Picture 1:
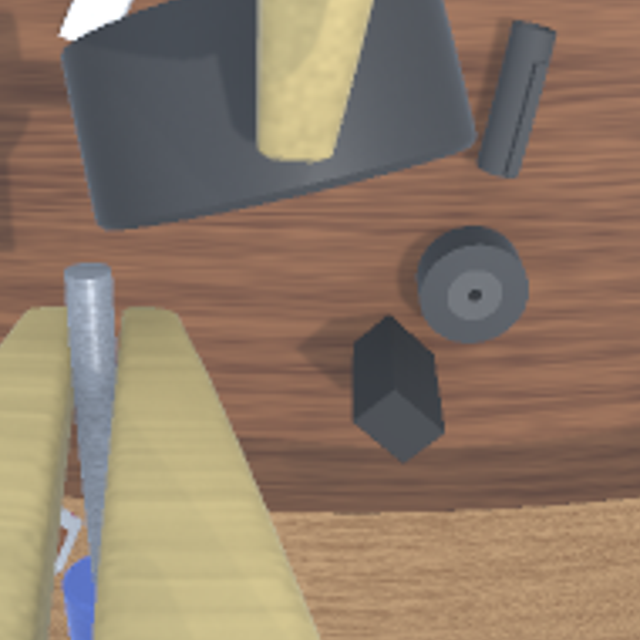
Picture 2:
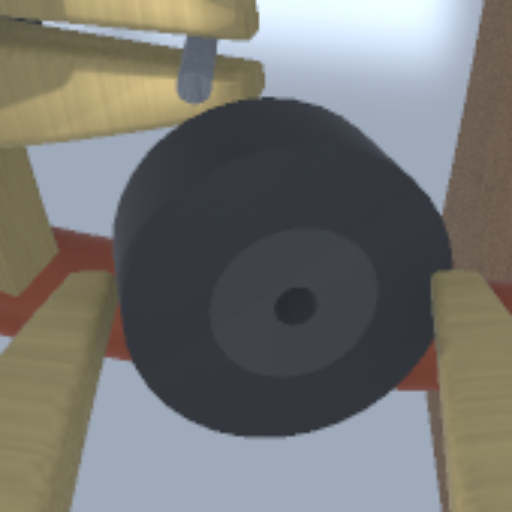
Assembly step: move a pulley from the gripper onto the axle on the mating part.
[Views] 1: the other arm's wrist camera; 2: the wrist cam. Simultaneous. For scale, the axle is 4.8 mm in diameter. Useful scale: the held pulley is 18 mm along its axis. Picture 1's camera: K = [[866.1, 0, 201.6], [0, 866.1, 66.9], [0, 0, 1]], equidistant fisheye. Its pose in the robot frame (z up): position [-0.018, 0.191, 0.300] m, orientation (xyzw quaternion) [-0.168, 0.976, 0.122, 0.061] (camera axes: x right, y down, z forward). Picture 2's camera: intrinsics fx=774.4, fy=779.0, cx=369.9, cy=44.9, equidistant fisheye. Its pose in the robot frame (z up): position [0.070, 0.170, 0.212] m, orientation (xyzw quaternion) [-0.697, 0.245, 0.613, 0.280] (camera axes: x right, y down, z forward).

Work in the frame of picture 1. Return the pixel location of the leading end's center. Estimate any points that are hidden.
[288, 188]

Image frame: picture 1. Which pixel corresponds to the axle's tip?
[87, 270]

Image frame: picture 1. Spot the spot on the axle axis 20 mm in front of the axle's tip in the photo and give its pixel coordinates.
[77, 72]

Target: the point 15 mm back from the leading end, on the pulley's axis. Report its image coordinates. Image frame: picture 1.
[256, 49]

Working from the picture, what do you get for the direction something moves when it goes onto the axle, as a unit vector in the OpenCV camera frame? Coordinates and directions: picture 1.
[0.02, 0.99, 0.14]

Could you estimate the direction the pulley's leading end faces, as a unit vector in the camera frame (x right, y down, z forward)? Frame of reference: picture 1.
[0.22, 0.97, -0.11]

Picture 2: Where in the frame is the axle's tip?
[193, 88]

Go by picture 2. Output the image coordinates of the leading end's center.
[259, 237]

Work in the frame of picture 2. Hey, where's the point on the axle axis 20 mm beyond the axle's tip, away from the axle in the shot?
[179, 179]

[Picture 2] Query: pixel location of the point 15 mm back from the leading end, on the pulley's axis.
[288, 292]

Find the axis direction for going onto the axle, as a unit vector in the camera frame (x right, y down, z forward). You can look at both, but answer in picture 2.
[-0.12, -0.45, 0.89]

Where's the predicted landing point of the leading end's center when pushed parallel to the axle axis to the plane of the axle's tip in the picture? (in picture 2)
[259, 208]

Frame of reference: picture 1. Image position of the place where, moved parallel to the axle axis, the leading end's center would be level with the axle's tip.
[288, 245]

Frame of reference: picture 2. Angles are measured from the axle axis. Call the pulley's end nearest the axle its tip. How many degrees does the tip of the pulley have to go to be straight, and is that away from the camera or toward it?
15°, toward the camera

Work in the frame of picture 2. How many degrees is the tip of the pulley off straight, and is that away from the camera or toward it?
15°, away from the camera

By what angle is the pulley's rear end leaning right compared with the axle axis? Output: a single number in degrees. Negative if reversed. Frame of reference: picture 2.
12

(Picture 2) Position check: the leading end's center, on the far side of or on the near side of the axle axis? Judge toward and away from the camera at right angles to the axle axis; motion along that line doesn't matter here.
far side

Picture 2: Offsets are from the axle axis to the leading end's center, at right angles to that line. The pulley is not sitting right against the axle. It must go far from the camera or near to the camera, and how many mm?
Near to the camera, by 19.0 mm.

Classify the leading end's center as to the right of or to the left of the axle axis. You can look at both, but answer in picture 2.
right
